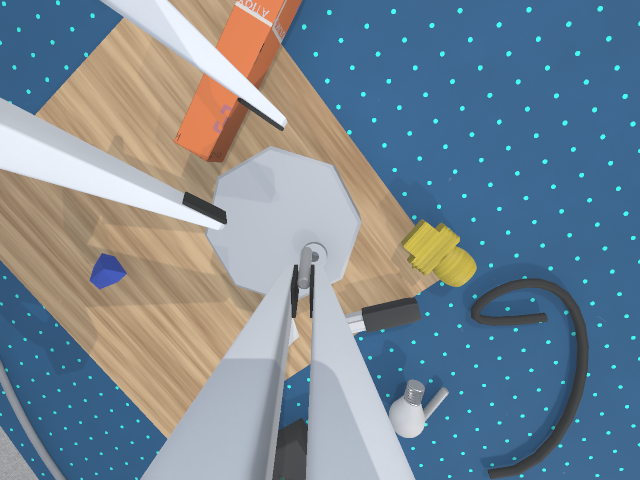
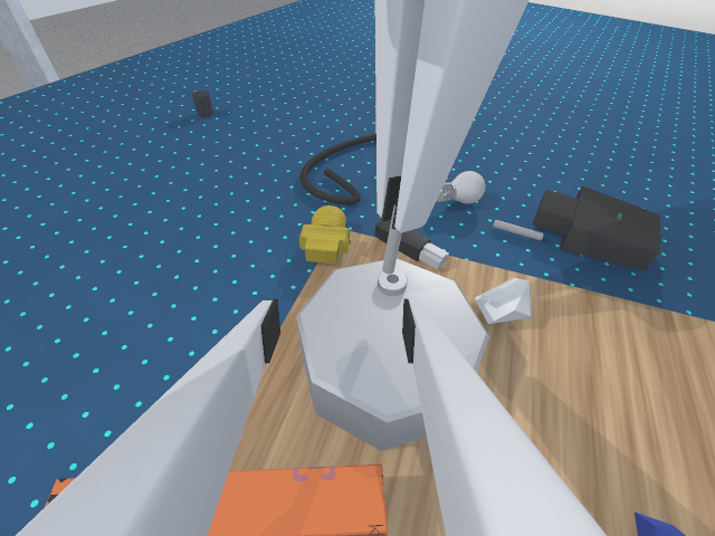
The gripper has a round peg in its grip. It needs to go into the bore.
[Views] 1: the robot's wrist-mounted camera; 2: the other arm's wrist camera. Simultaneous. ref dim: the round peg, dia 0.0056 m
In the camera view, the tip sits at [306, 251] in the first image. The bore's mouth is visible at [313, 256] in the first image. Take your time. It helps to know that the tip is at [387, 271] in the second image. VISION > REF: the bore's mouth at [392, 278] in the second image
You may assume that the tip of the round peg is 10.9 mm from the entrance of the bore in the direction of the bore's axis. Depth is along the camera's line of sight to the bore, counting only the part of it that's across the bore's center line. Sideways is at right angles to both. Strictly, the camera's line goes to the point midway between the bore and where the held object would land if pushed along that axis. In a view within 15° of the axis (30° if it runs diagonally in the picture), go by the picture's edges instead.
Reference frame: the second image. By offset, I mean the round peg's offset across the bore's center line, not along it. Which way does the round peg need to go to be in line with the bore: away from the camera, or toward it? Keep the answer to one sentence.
It needs to go away from the camera.
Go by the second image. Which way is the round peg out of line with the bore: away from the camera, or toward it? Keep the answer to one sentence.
It is out of line toward the camera.
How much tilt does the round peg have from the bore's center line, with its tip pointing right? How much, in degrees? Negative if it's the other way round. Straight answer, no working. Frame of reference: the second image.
-3
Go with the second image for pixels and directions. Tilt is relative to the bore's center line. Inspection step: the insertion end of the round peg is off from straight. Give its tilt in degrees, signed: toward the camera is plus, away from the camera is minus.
10°
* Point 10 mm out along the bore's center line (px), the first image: [311, 261]
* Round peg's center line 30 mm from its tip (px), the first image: [304, 279]
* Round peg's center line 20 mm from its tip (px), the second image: [394, 235]
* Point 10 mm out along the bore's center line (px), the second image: [394, 264]
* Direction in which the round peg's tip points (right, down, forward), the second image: [-0.11, 0.79, 0.61]
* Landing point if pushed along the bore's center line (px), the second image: [386, 286]
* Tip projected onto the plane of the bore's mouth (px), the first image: [309, 246]
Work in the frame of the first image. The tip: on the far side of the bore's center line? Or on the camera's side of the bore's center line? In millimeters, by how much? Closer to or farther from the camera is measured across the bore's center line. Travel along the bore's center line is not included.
Camera's side, 4 mm
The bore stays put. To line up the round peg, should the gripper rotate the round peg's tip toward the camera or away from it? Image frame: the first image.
Rotate the tip 6° away from the camera.
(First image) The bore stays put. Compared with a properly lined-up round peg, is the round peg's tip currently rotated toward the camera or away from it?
The tip is rotated 6° toward the camera.
